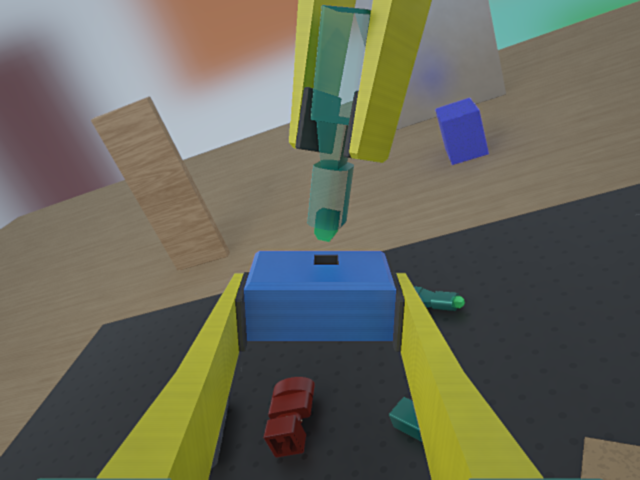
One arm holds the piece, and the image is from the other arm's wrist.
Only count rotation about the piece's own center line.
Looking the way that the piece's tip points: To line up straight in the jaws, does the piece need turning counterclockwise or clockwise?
clockwise
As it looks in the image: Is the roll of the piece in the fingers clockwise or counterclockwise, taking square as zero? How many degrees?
counterclockwise, 21 degrees
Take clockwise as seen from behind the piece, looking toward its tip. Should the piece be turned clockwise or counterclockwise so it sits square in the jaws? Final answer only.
clockwise
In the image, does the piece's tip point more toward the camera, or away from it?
away
